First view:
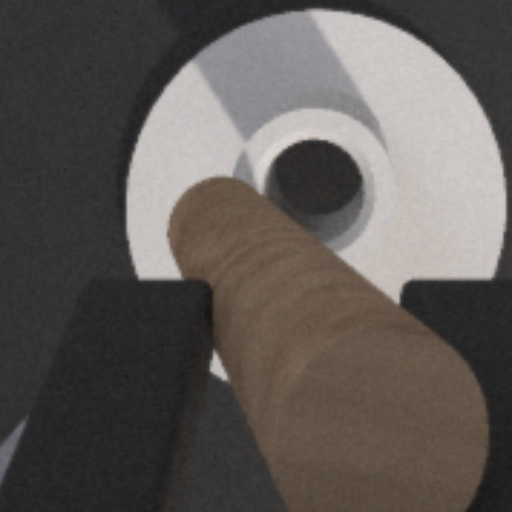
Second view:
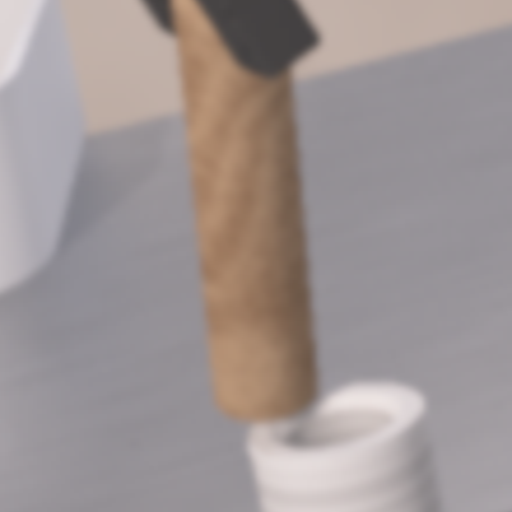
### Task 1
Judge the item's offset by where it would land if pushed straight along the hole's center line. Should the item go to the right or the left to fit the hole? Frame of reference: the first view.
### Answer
It should go to the right.
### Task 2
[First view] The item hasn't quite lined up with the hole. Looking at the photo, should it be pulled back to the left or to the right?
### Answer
It should be pulled back to the right.
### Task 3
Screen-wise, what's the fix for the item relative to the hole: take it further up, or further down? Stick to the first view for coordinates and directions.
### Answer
Take it further up on the screen.
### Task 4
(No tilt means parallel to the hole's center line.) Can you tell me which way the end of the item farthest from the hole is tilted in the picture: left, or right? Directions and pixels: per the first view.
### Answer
Right
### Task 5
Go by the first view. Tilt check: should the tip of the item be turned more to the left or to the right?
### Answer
right
